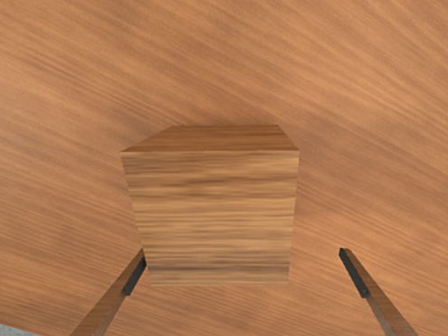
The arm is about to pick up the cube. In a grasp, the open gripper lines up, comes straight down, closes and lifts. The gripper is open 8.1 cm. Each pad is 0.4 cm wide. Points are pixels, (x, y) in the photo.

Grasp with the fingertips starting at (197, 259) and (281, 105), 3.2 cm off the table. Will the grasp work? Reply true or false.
true
